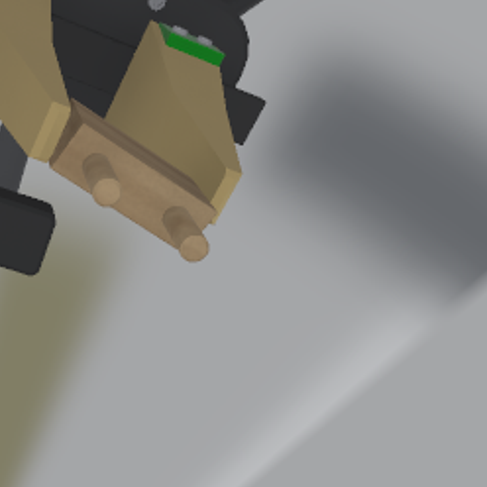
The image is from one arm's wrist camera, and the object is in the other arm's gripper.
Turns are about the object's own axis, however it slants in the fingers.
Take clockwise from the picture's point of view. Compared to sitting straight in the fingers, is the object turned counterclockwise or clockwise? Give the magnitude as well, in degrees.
Clockwise, 12 degrees

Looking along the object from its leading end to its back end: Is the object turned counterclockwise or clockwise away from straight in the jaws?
Clockwise

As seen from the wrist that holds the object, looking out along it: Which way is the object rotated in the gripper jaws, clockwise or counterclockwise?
Counterclockwise
